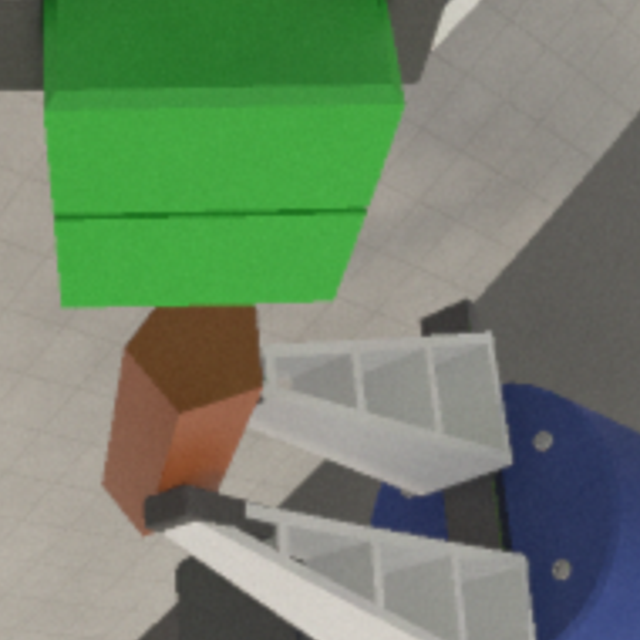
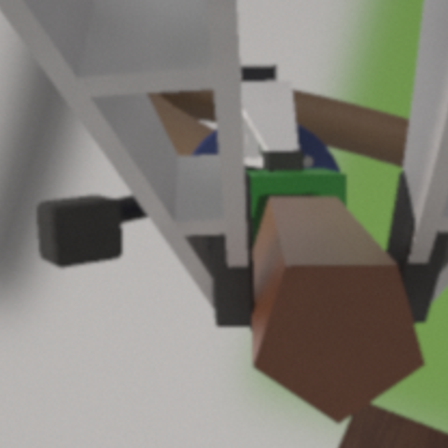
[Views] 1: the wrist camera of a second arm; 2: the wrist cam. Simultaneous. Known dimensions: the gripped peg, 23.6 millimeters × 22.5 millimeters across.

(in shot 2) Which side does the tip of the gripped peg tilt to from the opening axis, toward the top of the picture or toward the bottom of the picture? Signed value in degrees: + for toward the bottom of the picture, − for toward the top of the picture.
-3
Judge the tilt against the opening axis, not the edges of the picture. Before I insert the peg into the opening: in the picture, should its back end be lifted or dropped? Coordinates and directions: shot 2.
Lifted
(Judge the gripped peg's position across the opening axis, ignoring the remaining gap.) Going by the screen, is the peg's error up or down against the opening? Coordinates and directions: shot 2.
The error is up on the screen.
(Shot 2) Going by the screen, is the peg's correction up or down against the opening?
The correction is down on the screen.
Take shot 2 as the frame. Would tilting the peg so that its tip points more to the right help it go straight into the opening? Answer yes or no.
no
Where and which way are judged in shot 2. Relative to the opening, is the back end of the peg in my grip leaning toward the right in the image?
No
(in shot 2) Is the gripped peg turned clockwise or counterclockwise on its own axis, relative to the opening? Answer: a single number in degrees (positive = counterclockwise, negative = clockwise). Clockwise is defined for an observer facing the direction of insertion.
-1
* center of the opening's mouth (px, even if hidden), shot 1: (192,191)
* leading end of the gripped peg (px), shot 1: (199,346)
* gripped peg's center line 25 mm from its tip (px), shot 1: (182,405)
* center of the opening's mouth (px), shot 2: (290,234)
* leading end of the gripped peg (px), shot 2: (303,242)
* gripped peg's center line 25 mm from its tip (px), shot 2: (313,266)
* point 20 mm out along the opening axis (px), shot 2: (298,243)
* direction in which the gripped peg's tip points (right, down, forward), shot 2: [0.05, -0.37, 0.93]
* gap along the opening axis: 47.9 mm
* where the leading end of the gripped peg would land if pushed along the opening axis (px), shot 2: (283,221)
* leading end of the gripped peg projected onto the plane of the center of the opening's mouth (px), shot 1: (223,203)
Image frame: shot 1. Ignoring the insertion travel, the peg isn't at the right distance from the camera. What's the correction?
Move it farther from the camera.
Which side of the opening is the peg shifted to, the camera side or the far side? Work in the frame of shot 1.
The camera side, 1.2 mm.
